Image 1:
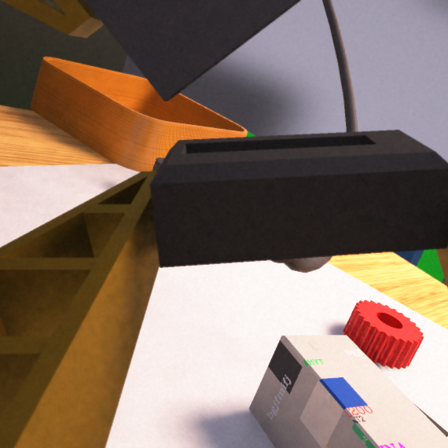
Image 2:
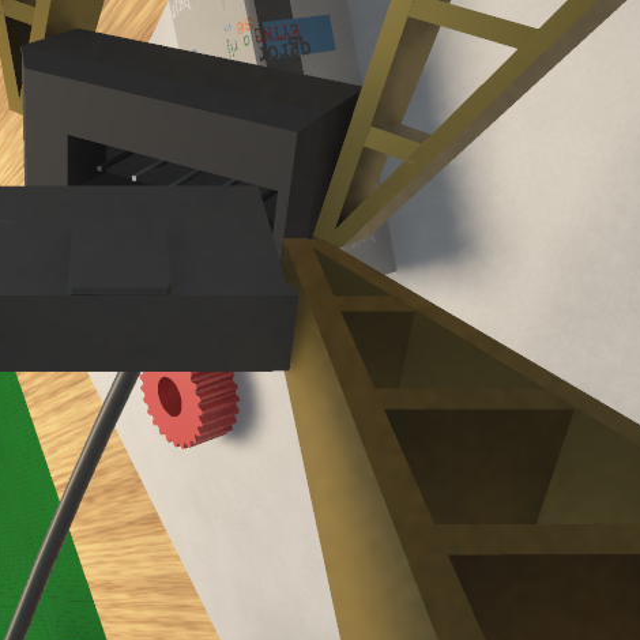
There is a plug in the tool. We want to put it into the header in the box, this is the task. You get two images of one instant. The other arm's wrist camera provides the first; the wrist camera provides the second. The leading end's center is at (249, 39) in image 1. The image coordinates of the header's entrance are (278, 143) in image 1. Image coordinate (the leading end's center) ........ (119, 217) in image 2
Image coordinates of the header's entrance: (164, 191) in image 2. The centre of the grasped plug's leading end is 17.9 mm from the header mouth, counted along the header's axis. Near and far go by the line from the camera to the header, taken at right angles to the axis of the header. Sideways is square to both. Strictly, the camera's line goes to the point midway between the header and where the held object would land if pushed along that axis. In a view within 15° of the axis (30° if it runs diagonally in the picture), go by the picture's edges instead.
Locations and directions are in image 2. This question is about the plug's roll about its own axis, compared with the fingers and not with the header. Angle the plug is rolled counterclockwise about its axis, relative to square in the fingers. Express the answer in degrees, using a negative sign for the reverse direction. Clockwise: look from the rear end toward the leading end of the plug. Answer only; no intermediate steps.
0

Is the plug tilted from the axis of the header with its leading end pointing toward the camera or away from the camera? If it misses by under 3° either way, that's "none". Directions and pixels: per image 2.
Away

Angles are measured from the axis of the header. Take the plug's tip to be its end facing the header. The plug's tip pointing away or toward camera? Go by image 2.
away

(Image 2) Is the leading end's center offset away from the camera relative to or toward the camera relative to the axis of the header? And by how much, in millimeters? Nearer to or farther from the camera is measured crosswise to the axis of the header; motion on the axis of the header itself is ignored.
5.6 mm toward

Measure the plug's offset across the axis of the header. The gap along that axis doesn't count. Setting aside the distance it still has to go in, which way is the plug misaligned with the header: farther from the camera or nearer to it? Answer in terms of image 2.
Nearer

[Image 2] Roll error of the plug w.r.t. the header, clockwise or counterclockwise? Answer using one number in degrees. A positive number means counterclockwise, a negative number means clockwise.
1

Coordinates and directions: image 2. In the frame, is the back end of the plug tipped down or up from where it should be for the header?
down

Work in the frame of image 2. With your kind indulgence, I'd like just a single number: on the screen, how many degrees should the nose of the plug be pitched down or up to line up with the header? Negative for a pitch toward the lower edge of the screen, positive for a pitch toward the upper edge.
-23°
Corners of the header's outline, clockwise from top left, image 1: (185, 143), (365, 135), (377, 144), (180, 153)
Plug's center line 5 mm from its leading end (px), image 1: (230, 11)
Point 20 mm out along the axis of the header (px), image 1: (273, 24)
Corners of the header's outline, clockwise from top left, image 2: (67, 134), (278, 191), (270, 254), (67, 192)
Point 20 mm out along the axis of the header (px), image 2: (80, 242)
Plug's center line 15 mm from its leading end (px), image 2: (119, 279)
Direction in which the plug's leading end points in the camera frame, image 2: [-0.01, -0.55, 0.83]
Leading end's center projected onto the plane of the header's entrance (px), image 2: (192, 173)
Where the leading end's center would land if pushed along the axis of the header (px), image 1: (256, 149)
